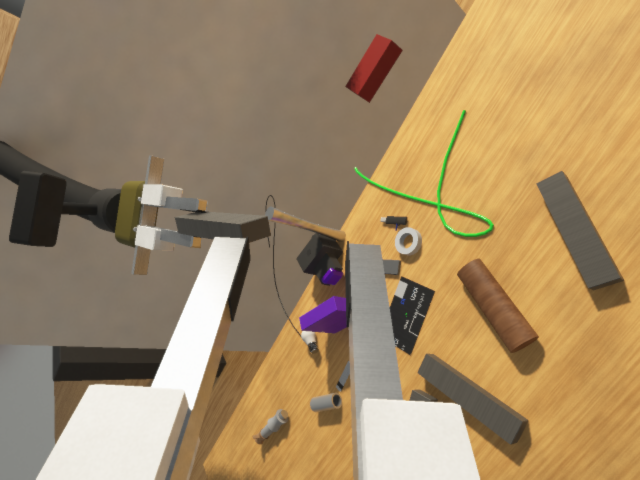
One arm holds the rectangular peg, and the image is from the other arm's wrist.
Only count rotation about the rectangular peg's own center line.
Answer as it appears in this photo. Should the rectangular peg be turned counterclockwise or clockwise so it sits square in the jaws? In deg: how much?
clockwise, 22°

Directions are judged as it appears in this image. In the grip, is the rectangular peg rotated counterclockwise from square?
yes
